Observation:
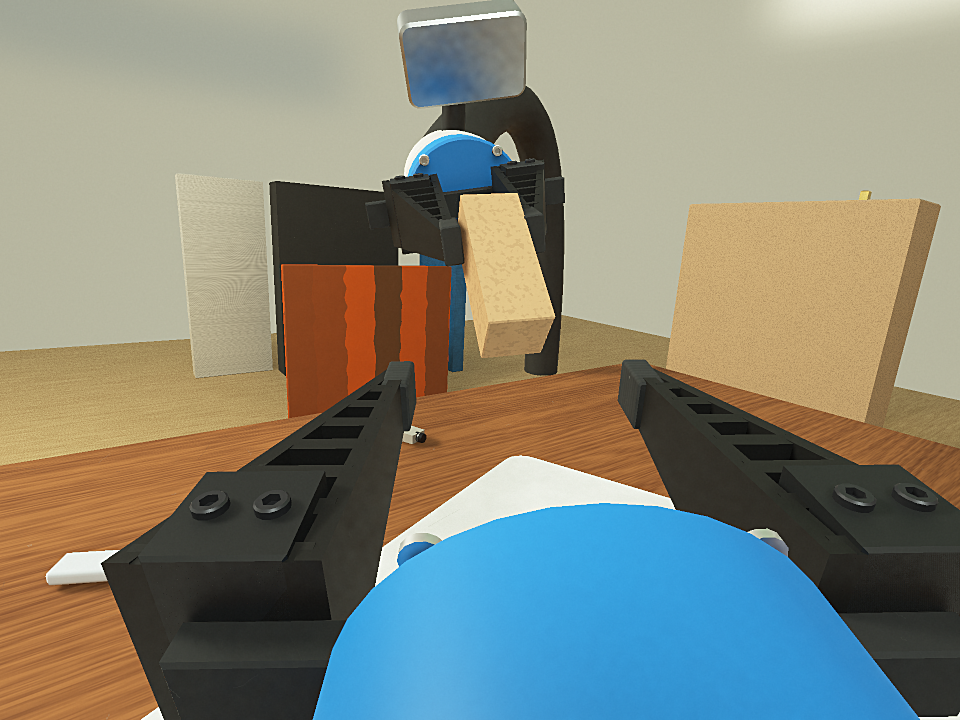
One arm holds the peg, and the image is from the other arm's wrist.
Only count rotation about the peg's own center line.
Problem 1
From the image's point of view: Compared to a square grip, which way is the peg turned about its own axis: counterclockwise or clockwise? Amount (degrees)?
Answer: Clockwise, 7°
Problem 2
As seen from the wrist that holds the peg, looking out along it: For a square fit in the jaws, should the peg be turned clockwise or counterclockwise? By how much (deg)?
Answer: Clockwise, 7°
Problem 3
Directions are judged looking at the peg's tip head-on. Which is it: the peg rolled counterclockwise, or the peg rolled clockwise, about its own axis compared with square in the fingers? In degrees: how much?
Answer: Clockwise, 7°
